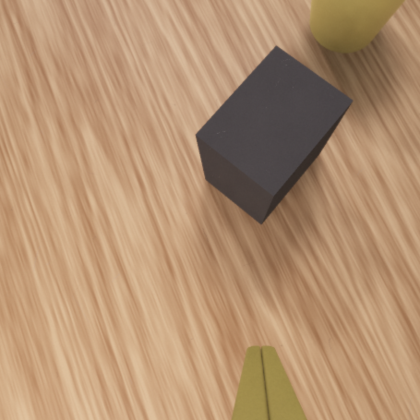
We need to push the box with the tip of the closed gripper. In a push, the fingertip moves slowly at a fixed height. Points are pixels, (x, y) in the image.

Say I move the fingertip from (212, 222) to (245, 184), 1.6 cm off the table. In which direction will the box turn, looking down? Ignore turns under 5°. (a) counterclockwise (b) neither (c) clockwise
b
